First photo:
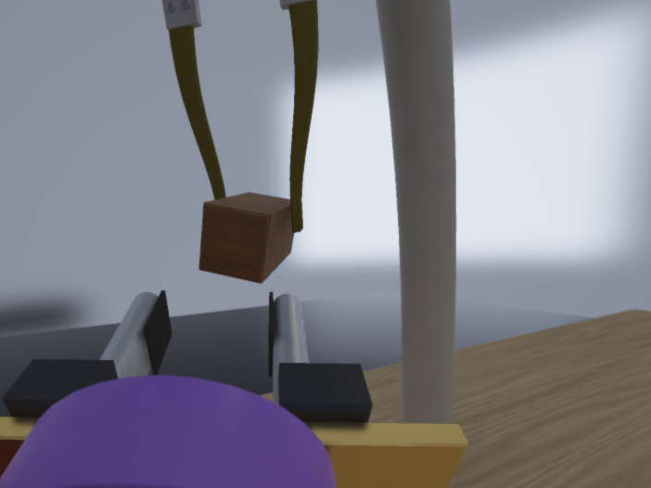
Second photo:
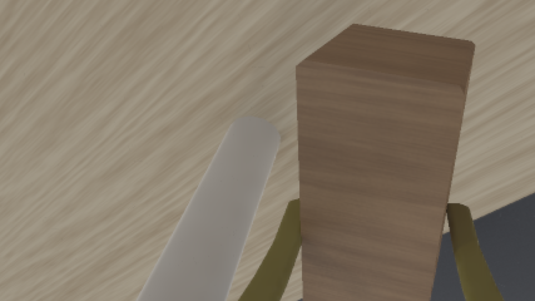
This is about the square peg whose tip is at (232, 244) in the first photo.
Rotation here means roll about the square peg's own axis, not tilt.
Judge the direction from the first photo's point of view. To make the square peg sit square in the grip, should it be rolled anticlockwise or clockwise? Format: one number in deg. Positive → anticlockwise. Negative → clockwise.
+13.2
